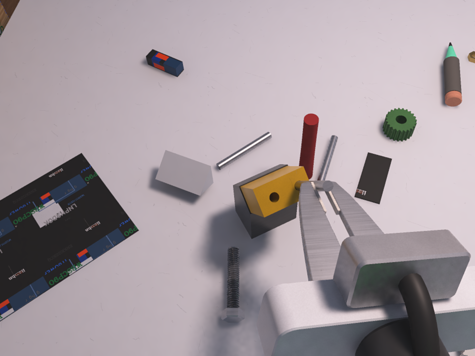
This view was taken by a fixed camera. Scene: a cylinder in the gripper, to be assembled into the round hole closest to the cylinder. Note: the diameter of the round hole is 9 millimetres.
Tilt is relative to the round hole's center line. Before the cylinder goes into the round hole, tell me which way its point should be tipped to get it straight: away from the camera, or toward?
Toward

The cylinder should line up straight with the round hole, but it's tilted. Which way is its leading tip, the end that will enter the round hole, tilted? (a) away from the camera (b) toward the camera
a

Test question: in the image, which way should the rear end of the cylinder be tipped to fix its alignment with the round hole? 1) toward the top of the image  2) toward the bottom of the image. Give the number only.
2

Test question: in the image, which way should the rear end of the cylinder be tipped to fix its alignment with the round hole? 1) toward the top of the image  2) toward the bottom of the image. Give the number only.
2

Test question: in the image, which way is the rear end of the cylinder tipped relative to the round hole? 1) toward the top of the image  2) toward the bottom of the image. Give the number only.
1
